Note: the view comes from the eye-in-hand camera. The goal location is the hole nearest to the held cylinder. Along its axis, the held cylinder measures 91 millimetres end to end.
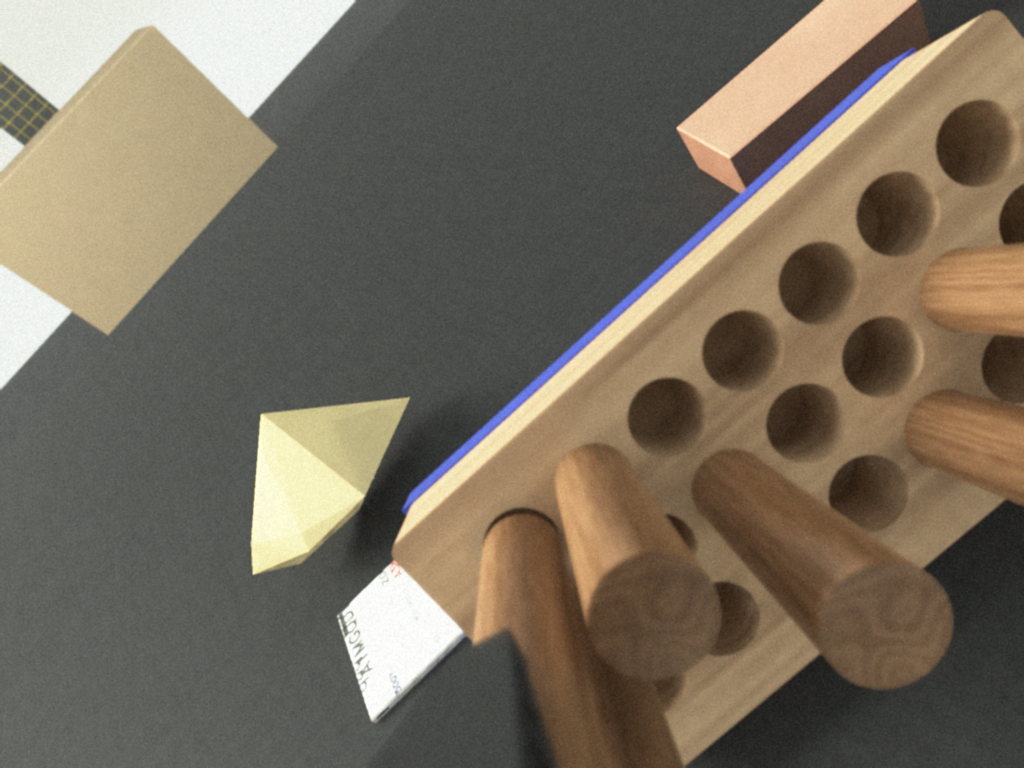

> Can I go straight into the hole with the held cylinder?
Yes. It's lined up and straight, so push it straight in.

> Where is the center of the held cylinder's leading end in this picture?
[523, 553]

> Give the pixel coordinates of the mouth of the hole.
[522, 546]

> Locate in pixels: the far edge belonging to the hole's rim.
[524, 584]

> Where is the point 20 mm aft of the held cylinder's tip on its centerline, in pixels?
[525, 591]

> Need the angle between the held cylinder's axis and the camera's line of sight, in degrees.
20

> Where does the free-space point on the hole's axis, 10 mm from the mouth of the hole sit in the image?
[523, 563]

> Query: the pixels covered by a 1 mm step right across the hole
4.7

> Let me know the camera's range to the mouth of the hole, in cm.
16.3 cm

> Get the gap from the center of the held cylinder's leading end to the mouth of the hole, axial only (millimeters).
4.2

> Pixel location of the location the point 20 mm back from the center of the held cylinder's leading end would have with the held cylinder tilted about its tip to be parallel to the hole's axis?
[525, 592]

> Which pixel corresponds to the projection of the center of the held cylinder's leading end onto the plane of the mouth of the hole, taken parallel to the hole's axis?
[522, 546]
